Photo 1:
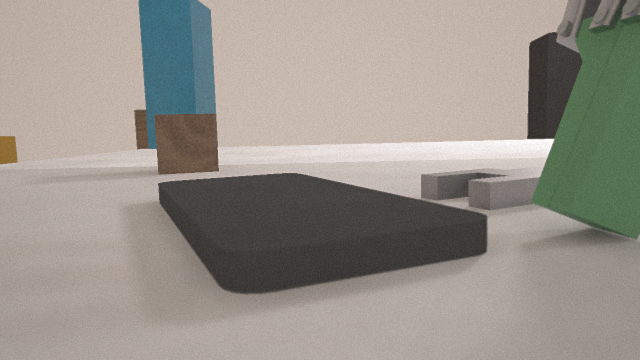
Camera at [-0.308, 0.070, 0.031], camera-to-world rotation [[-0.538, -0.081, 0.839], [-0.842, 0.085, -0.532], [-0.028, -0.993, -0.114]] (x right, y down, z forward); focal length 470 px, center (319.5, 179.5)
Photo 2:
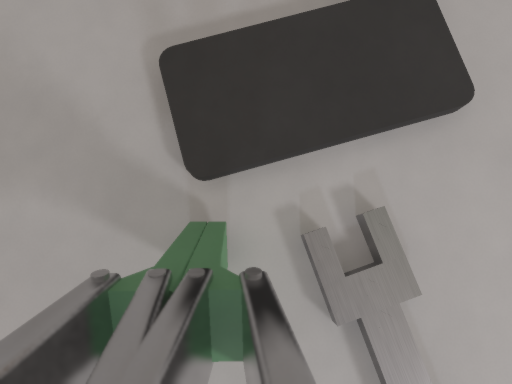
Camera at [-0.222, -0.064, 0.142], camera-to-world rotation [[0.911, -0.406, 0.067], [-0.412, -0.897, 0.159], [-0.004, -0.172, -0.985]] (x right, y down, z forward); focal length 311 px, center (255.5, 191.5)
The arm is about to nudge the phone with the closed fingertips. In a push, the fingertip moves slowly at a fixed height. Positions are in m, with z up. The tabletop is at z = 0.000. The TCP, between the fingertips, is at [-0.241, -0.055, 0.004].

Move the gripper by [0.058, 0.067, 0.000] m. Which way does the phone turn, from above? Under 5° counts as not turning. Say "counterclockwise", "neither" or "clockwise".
clockwise

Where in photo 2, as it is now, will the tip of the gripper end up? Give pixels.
[265, 68]

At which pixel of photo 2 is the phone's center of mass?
[313, 79]
